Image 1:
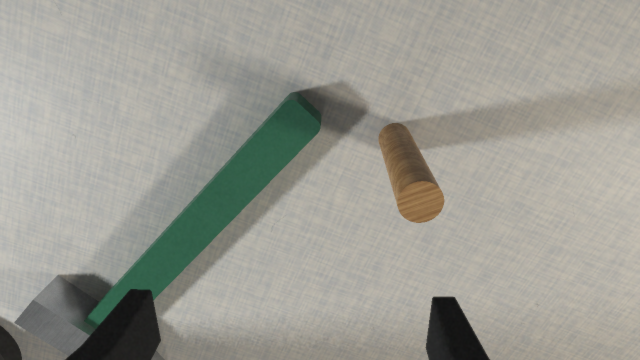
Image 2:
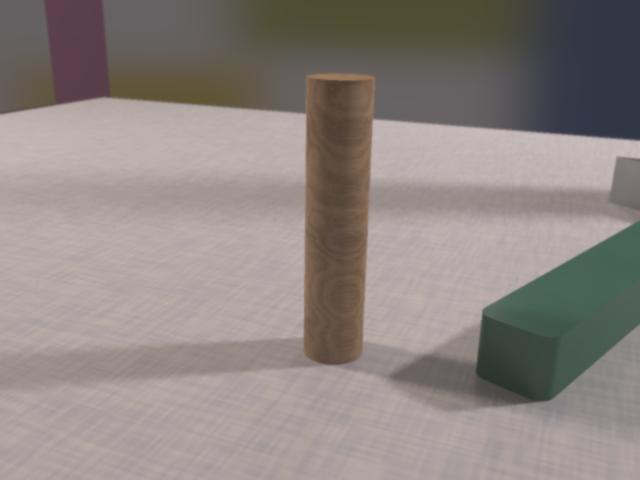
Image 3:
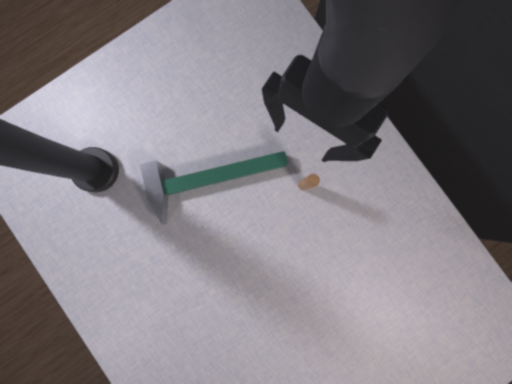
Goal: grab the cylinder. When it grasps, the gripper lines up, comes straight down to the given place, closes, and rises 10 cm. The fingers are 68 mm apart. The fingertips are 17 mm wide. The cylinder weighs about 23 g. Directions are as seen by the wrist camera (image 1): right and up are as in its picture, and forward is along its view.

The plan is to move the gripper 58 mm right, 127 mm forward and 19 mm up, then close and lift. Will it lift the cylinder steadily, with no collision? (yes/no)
no

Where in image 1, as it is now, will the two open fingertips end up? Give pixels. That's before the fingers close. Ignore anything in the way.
[350, 207] and [475, 209]
